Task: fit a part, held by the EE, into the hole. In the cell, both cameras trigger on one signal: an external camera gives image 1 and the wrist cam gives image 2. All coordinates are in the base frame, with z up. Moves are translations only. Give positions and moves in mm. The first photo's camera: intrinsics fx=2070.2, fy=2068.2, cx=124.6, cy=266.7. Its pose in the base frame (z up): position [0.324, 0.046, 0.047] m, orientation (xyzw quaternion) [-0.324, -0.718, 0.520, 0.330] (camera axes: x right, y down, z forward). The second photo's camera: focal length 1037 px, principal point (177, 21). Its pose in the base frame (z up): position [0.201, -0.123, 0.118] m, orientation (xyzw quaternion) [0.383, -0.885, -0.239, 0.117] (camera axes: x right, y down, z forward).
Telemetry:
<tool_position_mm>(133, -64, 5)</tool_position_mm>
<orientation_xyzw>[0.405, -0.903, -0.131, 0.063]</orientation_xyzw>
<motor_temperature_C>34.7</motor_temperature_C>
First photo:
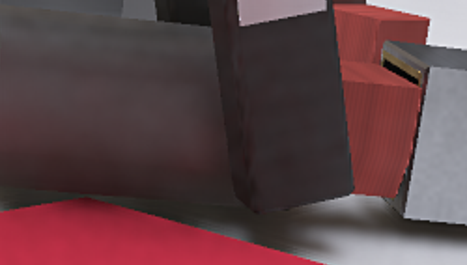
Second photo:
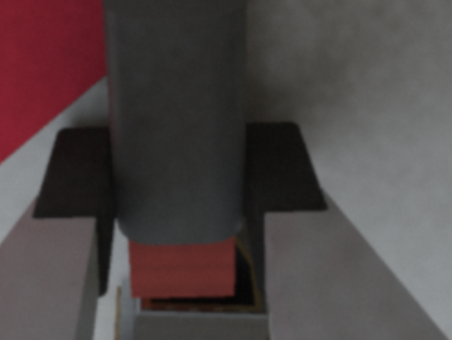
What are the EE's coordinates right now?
(133, -64, 5)
